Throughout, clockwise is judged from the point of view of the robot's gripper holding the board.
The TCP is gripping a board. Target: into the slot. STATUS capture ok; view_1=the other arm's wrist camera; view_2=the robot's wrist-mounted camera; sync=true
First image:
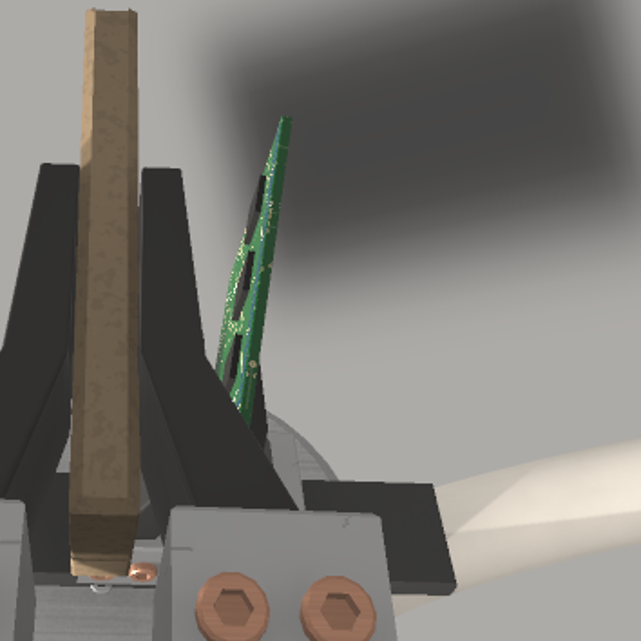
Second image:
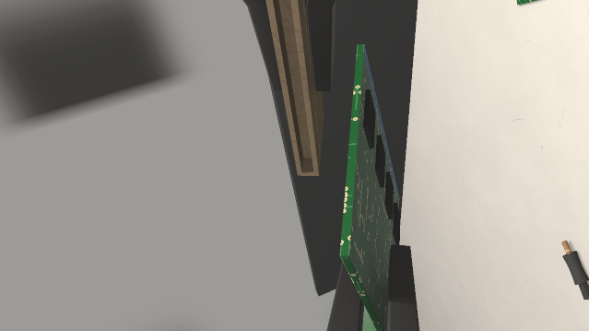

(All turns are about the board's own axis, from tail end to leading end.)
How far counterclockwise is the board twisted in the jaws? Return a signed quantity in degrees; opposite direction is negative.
11.2
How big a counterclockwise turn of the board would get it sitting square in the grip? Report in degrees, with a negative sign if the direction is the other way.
-11.2
